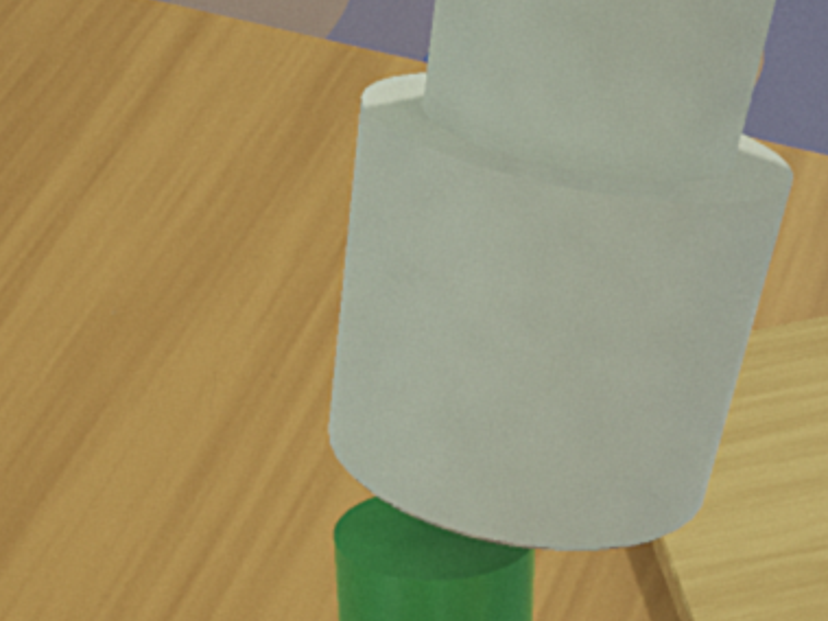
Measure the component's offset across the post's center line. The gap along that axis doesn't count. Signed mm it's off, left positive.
-4.0 mm

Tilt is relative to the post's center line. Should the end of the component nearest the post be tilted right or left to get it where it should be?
right

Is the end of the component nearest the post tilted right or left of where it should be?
left

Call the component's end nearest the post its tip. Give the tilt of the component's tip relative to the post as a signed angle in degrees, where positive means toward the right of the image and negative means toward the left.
-8°
